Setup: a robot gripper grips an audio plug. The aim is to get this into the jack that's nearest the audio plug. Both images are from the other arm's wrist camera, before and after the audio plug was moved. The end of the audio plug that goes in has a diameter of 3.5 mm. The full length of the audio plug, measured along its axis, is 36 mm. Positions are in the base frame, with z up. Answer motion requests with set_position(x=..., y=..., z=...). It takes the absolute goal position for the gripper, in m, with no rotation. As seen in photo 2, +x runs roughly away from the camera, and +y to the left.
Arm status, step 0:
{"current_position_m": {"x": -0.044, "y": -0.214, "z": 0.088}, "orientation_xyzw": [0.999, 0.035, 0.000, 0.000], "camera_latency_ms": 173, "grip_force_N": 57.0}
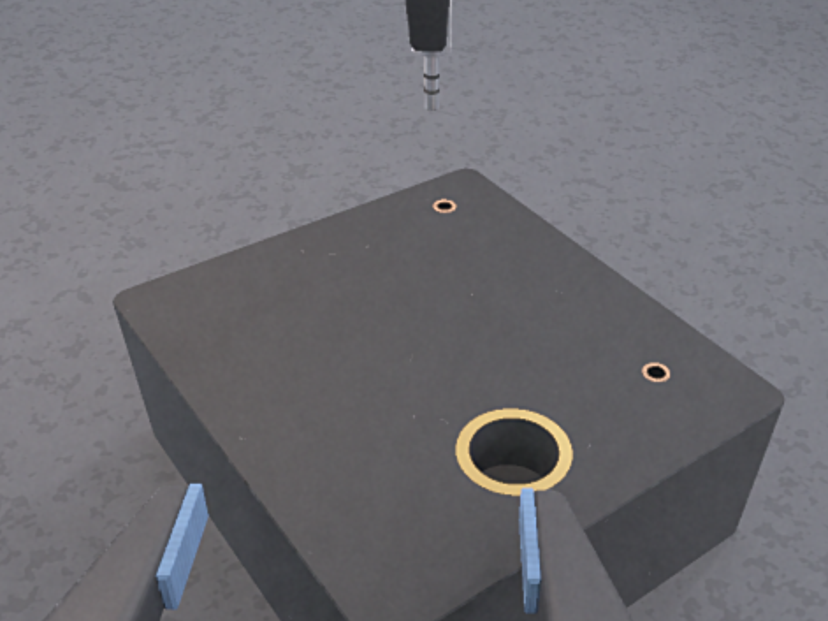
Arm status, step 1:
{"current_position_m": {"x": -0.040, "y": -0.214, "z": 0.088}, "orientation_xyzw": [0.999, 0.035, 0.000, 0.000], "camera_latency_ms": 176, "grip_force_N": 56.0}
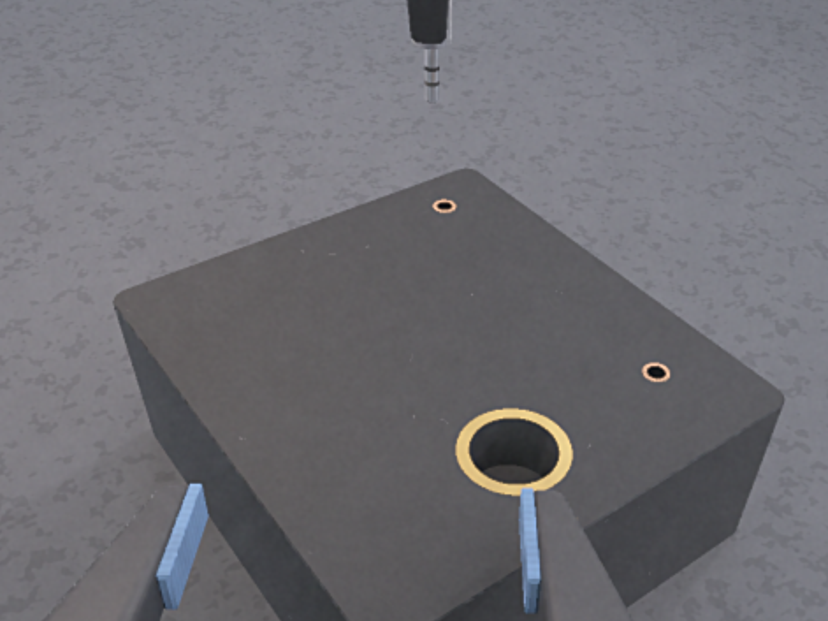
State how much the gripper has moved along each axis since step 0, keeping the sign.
{"x": 0.004, "y": 0.000, "z": 0.000}
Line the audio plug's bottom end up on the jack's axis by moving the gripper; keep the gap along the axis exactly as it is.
set_position(x=-0.040, y=-0.217, z=0.088)
